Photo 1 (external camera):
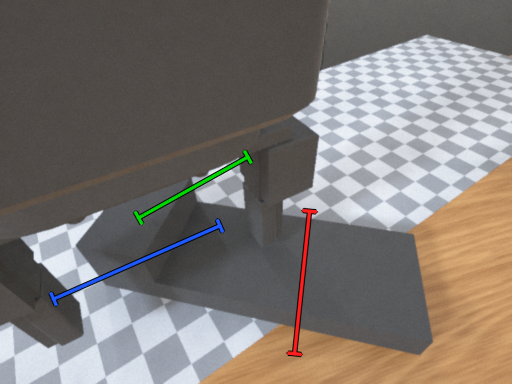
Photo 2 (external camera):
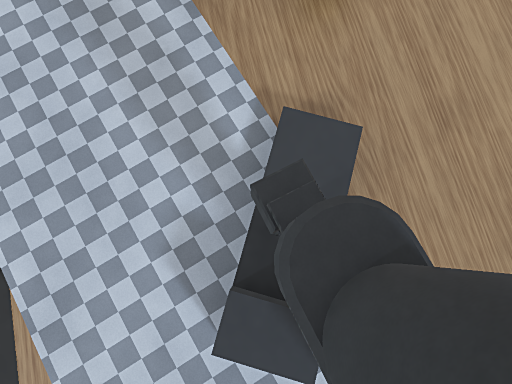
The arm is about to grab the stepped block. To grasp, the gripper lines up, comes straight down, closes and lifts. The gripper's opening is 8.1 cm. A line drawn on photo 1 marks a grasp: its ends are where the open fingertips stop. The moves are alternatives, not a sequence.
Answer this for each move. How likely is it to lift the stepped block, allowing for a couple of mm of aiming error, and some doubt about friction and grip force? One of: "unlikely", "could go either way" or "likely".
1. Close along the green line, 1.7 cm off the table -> unlikely
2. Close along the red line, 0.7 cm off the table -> likely
